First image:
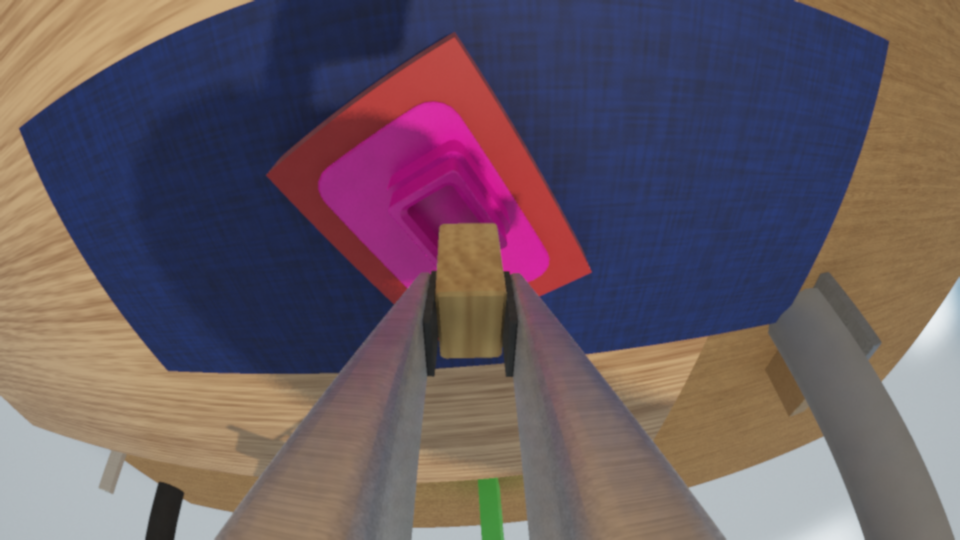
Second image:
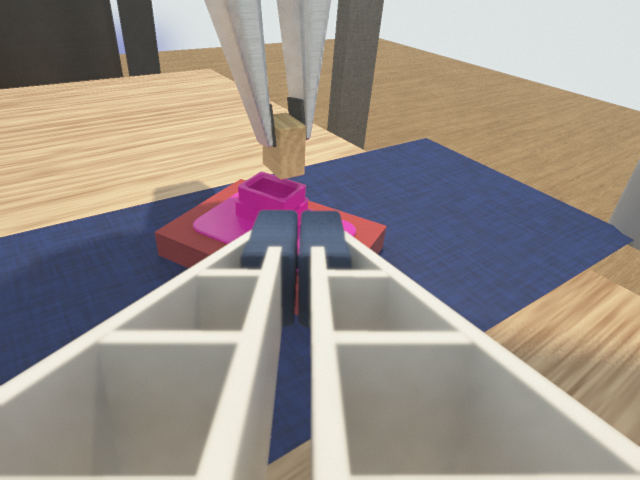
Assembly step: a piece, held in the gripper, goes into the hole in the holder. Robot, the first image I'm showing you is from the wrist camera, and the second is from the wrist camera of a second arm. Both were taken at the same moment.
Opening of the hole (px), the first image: [449, 228]
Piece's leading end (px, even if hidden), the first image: [468, 256]
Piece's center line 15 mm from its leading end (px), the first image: [469, 291]
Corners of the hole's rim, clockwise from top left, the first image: [404, 213], [450, 186], [492, 243], [448, 265]
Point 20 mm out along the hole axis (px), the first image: [449, 271]
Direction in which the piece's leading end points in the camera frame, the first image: [-0.04, -0.64, 0.77]
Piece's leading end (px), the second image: [283, 169]
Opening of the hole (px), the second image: [272, 185]
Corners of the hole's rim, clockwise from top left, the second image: [246, 185], [262, 174], [297, 185], [282, 197]
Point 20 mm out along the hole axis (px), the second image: [272, 153]
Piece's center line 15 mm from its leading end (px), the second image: [283, 144]
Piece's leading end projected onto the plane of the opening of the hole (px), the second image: [282, 185]
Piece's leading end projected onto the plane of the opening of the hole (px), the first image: [467, 235]
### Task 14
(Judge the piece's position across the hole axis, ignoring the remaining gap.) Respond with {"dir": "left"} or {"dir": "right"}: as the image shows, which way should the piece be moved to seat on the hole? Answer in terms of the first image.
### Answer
{"dir": "left"}
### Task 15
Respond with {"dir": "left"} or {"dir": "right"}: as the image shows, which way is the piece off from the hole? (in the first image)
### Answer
{"dir": "right"}
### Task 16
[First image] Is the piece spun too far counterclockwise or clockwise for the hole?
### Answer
Clockwise
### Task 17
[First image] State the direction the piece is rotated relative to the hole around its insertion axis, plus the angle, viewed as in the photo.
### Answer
clockwise, 31°
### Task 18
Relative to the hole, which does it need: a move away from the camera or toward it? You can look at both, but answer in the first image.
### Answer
toward
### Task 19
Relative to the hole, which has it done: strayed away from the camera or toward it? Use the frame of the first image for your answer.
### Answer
away
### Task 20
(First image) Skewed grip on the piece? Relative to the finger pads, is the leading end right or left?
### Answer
Left
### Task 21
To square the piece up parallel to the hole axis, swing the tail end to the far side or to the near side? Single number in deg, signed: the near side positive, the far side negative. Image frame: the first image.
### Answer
-1
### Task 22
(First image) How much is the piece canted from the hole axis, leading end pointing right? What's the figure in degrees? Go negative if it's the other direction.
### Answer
1
